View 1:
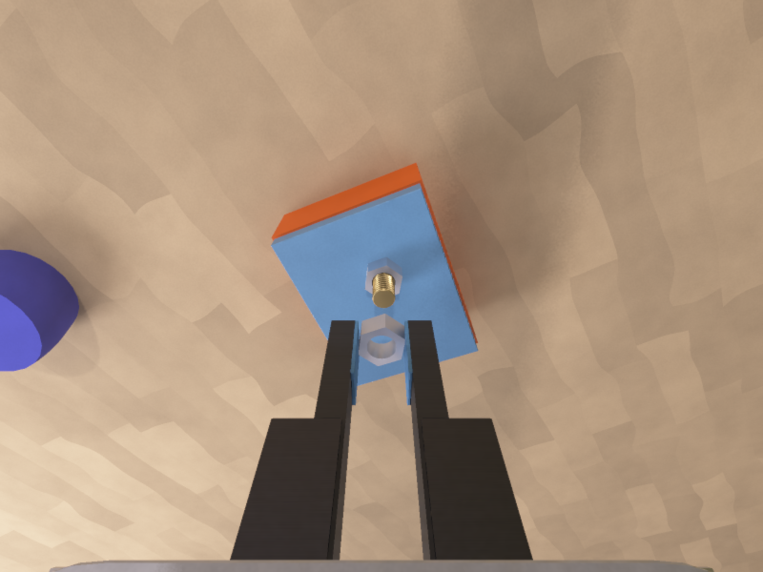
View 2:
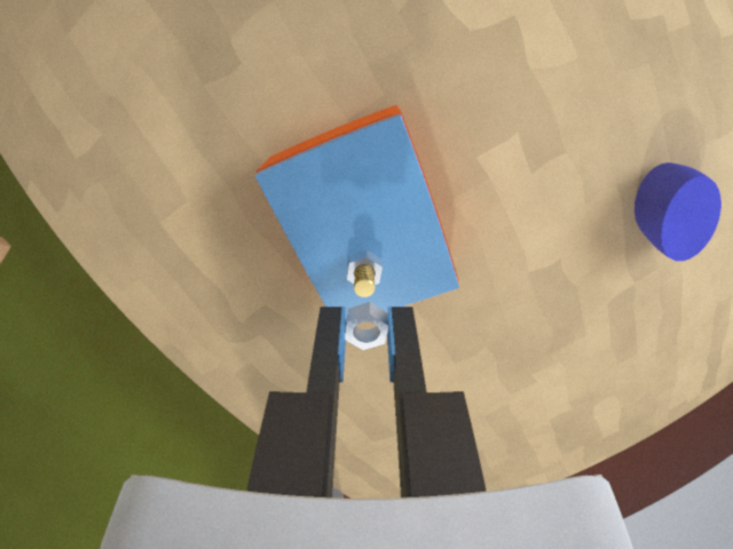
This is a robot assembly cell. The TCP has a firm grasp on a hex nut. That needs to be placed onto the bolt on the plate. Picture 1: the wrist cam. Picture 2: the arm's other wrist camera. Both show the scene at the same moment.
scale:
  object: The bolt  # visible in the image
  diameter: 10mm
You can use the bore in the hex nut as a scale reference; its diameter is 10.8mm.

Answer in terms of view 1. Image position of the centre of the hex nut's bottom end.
x=381, y=332
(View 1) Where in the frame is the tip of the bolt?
x=383, y=299
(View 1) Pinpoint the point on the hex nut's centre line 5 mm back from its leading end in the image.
x=381, y=341
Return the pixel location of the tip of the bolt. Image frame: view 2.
x=364, y=288
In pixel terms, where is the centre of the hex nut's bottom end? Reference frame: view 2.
x=366, y=319
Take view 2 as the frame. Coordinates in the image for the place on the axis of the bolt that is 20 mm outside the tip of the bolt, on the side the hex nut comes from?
x=364, y=315
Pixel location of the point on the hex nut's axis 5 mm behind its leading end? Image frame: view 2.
x=366, y=327
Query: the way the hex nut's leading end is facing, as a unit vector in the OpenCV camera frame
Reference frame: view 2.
[0.00, -0.52, 0.85]
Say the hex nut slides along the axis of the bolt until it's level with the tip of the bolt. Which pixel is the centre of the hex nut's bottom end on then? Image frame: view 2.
x=366, y=288
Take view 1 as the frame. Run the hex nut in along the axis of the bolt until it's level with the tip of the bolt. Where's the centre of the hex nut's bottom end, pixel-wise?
x=381, y=299
